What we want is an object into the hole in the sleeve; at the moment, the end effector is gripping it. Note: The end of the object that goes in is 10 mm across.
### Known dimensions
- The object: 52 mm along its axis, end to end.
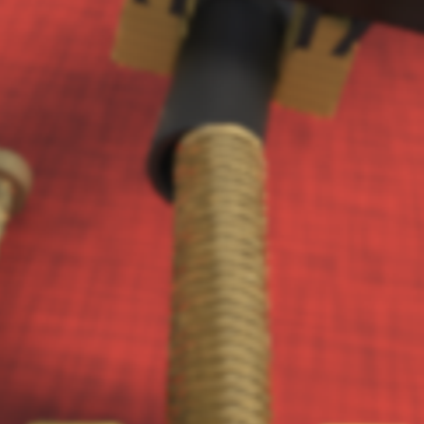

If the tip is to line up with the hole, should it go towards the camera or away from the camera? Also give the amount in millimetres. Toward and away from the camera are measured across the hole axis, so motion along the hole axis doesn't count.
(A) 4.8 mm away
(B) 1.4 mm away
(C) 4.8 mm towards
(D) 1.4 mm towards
A

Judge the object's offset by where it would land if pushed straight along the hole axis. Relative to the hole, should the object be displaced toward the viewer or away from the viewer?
Away from the viewer

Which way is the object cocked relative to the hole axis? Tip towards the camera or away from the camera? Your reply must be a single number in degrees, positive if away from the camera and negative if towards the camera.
-9

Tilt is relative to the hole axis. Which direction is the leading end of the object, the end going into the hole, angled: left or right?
left

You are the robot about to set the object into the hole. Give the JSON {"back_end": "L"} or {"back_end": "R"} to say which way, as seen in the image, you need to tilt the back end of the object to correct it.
{"back_end": "L"}

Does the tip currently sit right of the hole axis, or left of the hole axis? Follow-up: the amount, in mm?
Right, 1.6 mm

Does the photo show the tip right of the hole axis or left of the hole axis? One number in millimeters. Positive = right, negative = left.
1.6

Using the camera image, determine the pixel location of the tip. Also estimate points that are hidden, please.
(220, 154)

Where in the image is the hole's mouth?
(201, 172)

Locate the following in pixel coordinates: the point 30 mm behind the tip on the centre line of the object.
(218, 382)

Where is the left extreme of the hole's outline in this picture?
(157, 162)

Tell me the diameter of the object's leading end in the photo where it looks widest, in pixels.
85 px

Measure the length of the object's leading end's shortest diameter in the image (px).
60 px

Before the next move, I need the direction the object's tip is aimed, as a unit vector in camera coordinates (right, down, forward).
[0.00, -0.65, 0.76]

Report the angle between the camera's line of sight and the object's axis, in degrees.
45 degrees

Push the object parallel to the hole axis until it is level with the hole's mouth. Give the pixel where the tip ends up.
(223, 142)

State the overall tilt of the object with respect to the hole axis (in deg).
12 degrees
